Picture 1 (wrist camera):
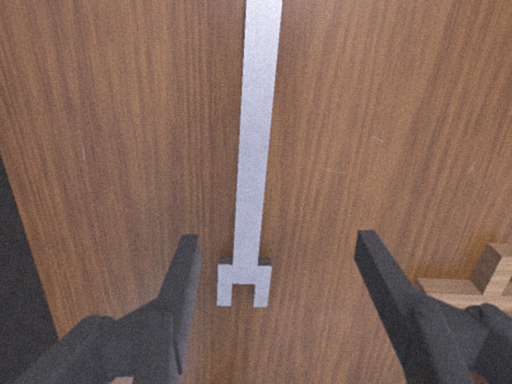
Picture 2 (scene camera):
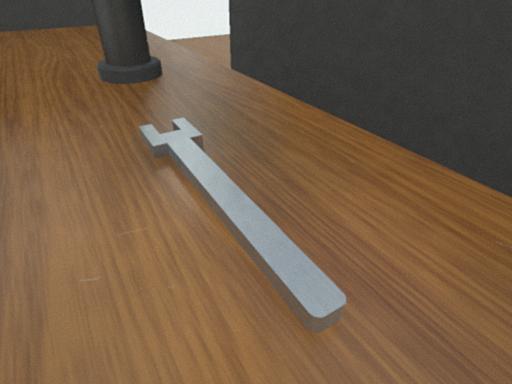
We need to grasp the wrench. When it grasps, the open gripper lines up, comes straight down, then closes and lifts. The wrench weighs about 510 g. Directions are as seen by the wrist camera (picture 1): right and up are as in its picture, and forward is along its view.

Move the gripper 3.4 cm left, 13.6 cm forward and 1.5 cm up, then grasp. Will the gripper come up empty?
Yes
